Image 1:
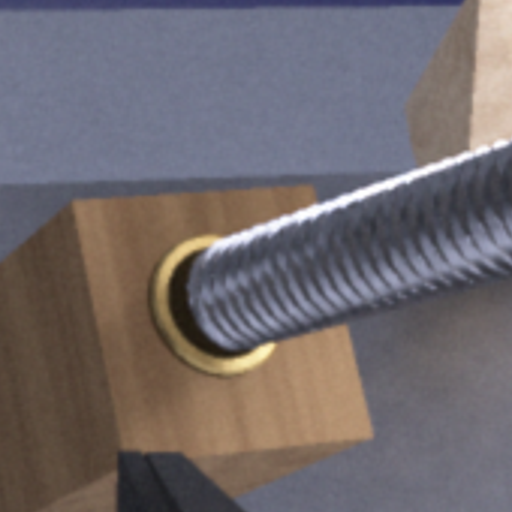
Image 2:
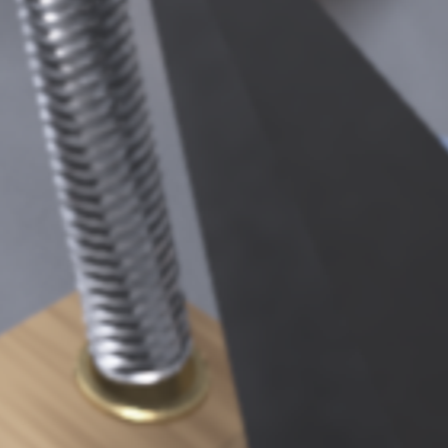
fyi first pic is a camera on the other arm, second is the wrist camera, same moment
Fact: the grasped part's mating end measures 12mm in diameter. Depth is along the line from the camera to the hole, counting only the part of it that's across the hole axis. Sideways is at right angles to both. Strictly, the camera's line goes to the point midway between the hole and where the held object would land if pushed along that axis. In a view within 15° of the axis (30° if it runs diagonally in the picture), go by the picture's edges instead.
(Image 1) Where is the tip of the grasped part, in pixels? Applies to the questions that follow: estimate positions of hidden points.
(230, 296)
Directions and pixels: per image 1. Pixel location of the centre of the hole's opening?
(220, 302)
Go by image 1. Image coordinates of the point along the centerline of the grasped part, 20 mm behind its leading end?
(358, 256)
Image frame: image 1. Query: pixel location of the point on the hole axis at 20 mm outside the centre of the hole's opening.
(315, 242)
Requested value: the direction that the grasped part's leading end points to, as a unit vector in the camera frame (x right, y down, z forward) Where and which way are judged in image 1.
[-0.46, 0.21, 0.87]
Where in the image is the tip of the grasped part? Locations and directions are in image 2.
(142, 349)
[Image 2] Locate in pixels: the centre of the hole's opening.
(142, 366)
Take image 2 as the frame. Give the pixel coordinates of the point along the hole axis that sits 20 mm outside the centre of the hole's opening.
(147, 213)
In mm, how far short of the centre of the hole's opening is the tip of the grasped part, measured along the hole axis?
2.2 mm
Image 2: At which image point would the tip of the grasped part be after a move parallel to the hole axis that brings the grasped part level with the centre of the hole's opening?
(142, 365)
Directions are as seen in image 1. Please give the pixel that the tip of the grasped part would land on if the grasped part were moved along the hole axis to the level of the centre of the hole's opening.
(220, 303)
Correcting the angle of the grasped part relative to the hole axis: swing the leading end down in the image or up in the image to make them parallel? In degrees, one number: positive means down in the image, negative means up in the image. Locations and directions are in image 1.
10
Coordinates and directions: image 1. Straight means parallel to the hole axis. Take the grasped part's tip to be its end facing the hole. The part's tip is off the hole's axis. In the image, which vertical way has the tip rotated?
Up
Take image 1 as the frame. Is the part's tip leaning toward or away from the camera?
It's leaning toward the camera.
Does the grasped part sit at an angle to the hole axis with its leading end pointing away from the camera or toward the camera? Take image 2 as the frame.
Away
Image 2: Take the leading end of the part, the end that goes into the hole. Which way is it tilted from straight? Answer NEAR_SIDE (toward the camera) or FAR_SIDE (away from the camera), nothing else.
FAR_SIDE
